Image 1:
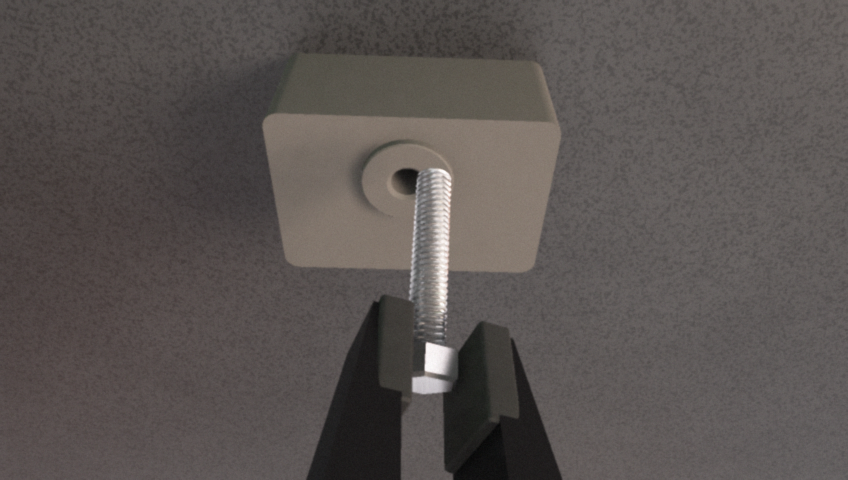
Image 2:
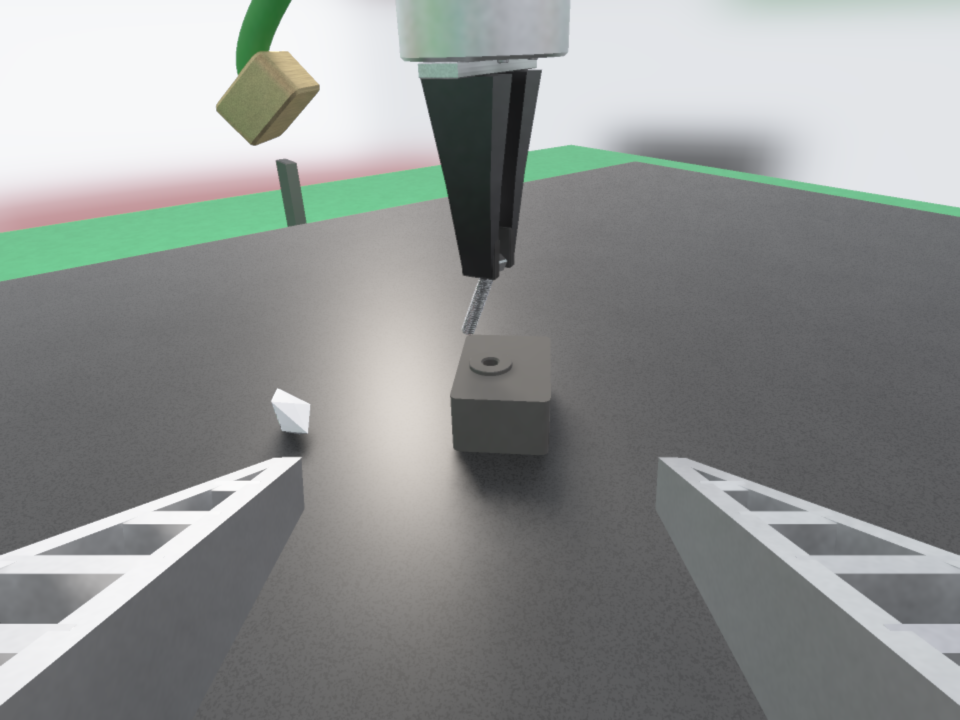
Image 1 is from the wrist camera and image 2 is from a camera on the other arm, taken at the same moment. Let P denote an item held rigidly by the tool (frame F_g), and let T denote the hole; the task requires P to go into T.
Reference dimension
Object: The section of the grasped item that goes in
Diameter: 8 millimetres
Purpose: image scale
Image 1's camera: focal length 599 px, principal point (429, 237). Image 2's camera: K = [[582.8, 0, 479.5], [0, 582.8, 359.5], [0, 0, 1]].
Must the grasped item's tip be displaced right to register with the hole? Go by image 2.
yes
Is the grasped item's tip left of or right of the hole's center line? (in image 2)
left
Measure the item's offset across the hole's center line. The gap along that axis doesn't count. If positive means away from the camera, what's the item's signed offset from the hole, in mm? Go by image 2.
+8.1 mm
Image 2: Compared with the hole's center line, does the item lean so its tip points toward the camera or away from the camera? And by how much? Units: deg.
away, 4.1°
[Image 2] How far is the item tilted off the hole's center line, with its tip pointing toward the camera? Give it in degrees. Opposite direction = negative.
-4.1
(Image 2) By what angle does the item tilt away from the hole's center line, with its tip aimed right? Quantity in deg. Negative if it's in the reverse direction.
-18.9
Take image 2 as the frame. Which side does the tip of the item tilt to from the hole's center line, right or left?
left
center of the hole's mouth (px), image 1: (407, 184)
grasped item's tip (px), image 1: (434, 176)
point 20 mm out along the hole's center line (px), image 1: (404, 233)
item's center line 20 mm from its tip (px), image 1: (430, 253)
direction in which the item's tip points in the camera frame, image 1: [0.04, -0.87, 0.49]
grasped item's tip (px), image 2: (467, 331)
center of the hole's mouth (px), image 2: (490, 361)
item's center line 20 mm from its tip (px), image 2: (478, 302)
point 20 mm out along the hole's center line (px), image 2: (490, 330)
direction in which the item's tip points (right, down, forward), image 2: [-0.31, 0.80, 0.51]
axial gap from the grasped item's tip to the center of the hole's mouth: 15.3 mm
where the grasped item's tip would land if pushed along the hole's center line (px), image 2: (468, 355)
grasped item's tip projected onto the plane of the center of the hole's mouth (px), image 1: (433, 141)
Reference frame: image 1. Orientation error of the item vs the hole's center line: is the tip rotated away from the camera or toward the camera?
toward
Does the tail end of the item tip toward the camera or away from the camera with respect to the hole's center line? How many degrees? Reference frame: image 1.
away, 19.3°
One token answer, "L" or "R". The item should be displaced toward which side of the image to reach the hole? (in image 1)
L
